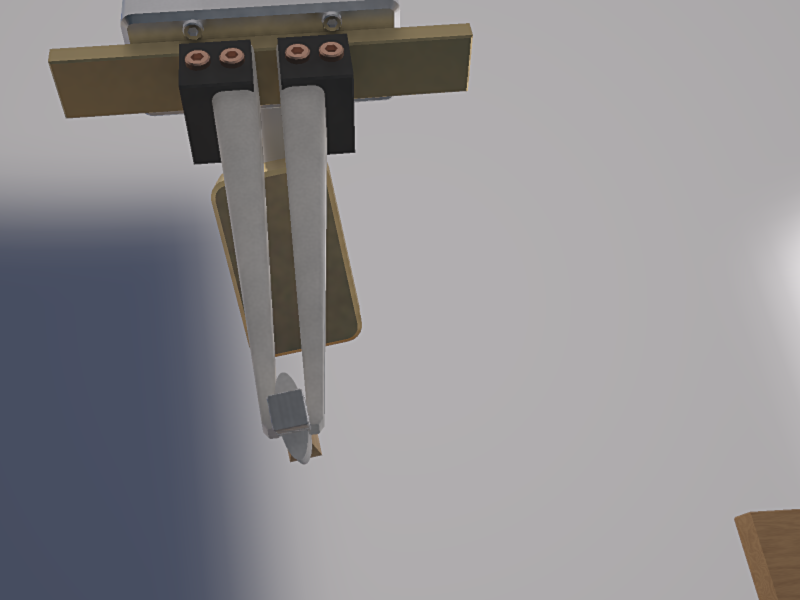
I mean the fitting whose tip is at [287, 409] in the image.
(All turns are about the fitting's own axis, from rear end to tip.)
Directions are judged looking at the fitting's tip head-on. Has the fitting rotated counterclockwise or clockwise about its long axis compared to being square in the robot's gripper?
counterclockwise
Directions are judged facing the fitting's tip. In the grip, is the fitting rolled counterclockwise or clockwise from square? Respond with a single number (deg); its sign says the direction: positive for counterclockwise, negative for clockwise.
7
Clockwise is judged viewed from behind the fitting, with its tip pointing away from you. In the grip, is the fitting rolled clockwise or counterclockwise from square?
clockwise
